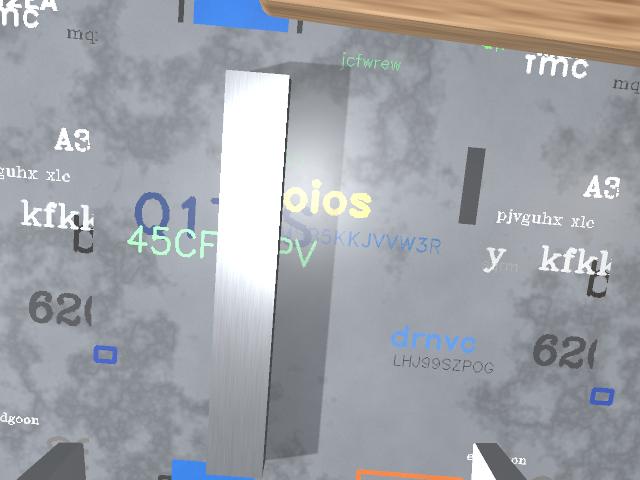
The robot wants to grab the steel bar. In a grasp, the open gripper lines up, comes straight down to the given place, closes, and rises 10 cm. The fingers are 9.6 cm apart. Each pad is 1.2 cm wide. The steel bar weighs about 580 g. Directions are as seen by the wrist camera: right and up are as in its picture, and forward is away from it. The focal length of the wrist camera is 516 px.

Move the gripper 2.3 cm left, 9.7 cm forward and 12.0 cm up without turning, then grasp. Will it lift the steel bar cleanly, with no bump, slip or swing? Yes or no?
No
